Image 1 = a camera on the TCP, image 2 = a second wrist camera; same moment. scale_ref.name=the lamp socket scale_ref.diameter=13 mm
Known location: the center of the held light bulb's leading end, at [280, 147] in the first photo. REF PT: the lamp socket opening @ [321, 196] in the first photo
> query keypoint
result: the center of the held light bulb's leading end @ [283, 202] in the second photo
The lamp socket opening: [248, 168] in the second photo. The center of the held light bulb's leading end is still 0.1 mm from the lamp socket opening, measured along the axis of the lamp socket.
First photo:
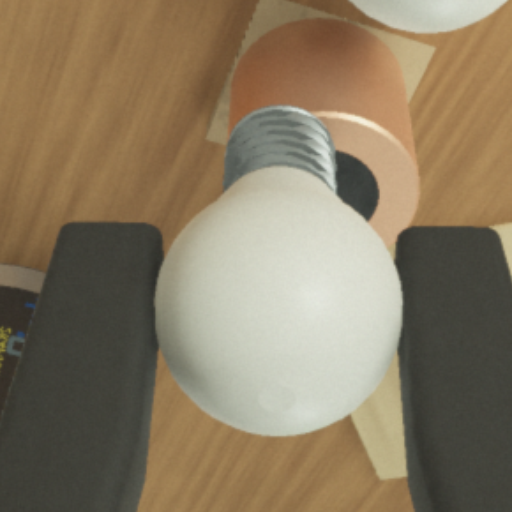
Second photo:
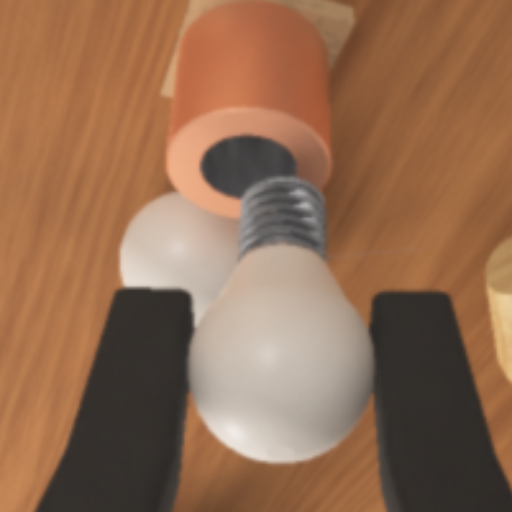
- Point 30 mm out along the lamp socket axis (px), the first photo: [328, 392]
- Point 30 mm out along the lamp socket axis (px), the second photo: [240, 366]
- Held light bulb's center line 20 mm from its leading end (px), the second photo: [281, 324]
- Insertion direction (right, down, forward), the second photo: [0.02, -0.78, 0.63]
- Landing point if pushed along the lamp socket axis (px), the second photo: [283, 201]
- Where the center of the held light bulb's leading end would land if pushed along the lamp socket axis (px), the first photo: [280, 146]
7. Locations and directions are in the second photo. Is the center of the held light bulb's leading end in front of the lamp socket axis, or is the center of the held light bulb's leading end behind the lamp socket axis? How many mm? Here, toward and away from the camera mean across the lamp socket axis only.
6.5 mm behind
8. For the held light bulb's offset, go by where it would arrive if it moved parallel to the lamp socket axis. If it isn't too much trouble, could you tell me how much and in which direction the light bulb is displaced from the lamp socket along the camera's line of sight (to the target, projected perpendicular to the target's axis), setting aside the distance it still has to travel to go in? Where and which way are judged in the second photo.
6.5 mm away from the camera
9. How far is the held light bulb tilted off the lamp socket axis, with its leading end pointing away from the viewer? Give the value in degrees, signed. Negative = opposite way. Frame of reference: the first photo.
0
